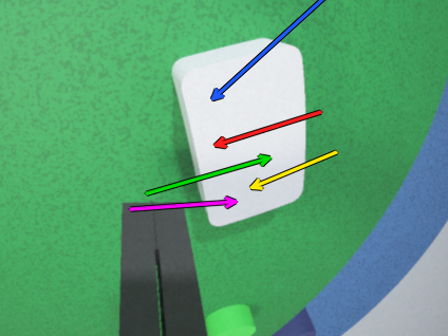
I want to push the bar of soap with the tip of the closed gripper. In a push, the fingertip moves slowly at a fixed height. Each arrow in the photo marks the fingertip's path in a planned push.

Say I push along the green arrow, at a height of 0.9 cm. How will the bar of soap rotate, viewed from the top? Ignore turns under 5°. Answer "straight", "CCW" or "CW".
CCW
